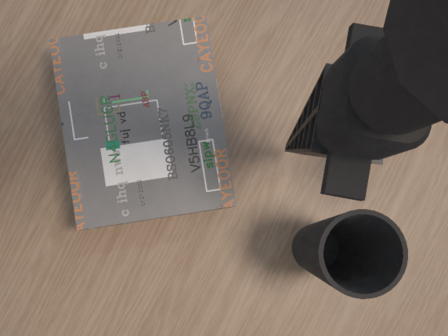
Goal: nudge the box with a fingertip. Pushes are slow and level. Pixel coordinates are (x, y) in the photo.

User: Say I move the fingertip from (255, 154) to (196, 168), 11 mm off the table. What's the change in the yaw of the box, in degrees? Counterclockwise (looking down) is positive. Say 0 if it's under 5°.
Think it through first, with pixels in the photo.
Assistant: In the photo, it goes mostly left.
The center of mass is at (142, 126).
The push's line passes below the center of mass.
Pushing left, below the center of mass, turns it clockwise.
Answer: -14
